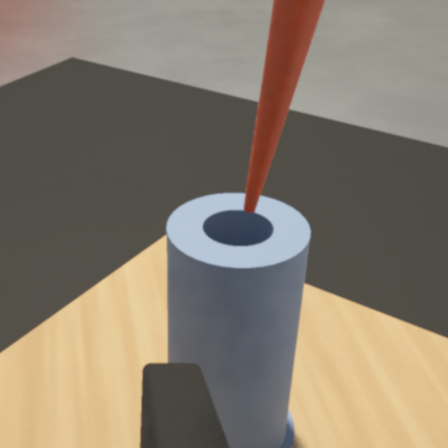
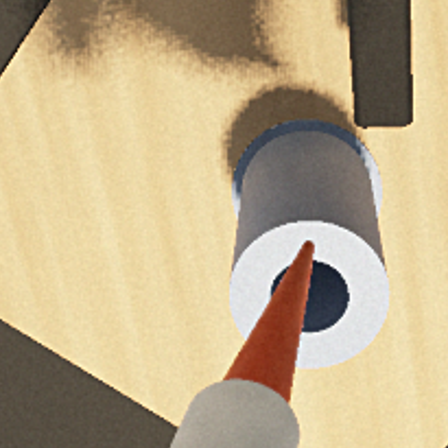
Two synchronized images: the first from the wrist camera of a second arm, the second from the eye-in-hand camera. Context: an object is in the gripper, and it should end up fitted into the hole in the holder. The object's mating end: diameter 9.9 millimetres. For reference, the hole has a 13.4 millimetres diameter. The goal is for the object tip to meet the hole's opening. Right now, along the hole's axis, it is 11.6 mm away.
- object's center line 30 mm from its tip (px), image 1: (293, 22)
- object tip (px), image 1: (249, 210)
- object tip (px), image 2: (308, 246)
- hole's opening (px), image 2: (309, 296)
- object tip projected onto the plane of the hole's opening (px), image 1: (245, 268)
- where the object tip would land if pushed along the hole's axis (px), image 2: (308, 220)
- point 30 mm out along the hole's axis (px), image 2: (311, 379)
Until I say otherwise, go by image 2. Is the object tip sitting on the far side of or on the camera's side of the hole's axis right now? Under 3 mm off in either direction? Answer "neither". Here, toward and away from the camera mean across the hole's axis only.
camera's side
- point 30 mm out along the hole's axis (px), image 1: (247, 71)
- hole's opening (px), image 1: (238, 227)
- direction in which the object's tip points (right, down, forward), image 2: [0.10, -0.48, 0.87]
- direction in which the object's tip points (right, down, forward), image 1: [-0.15, 0.84, 0.52]
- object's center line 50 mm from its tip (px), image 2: (246, 417)
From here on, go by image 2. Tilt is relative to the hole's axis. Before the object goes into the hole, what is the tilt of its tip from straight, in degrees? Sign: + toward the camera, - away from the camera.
+3°
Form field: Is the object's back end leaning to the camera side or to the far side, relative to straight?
The back end leans 3° to the far side.
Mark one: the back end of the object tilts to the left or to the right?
left
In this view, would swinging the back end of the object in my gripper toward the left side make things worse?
Yes
